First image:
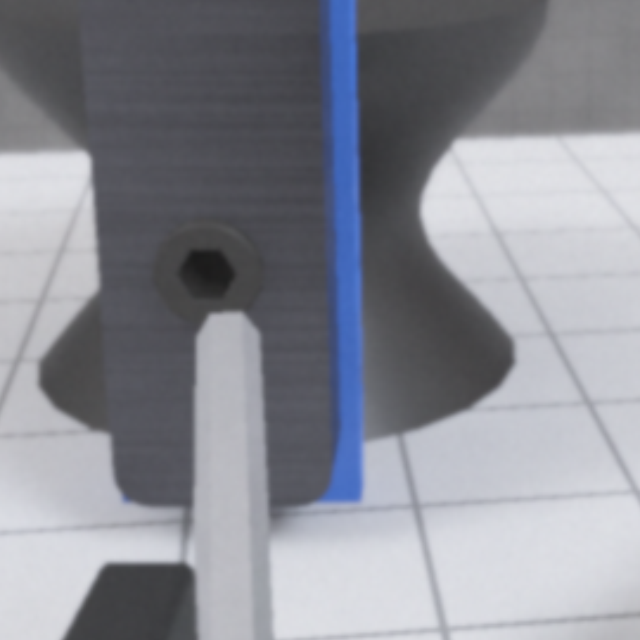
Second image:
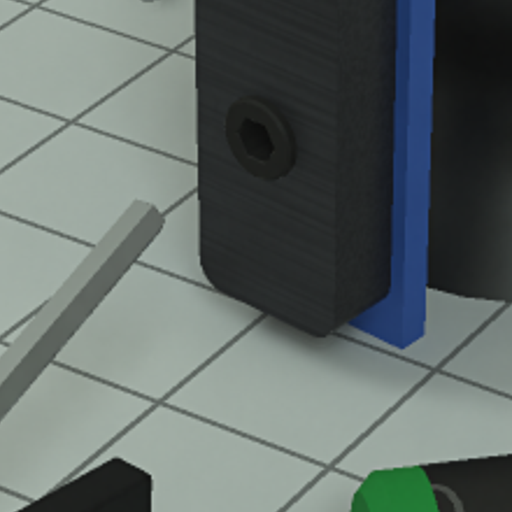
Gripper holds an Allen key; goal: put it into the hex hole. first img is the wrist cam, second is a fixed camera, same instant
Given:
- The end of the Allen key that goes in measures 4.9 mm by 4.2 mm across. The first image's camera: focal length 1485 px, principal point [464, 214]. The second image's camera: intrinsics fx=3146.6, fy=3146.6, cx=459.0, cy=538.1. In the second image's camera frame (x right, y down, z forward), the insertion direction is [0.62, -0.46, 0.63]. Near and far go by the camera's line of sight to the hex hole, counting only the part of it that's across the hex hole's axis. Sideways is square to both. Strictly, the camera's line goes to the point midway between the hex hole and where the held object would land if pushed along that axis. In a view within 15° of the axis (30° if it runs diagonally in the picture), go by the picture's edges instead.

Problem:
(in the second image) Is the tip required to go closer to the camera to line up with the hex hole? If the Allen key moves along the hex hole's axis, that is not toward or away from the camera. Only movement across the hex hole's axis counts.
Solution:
no
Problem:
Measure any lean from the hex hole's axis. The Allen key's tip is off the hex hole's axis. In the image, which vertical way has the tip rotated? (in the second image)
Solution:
Up
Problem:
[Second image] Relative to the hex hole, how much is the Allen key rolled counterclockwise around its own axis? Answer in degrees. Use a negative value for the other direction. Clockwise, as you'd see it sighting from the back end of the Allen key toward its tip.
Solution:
0.0
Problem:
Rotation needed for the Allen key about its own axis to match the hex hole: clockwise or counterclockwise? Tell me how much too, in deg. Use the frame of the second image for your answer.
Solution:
0.0 degrees
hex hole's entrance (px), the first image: [206, 275]
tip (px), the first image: [228, 333]
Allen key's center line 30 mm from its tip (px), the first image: [233, 610]
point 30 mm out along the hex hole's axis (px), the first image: [141, 401]
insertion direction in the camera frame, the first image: [0.00, -0.28, 0.96]
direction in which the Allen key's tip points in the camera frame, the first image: [-0.15, -0.51, 0.85]
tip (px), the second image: [149, 214]
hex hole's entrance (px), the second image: [255, 140]
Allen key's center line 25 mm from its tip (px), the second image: [25, 360]
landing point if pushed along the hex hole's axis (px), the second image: [293, 131]
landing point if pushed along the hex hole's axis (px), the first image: [267, 239]
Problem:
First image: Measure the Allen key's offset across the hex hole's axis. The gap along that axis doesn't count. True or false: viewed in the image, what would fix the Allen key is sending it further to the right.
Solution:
False
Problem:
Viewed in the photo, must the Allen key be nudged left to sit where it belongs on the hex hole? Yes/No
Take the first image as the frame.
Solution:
Yes
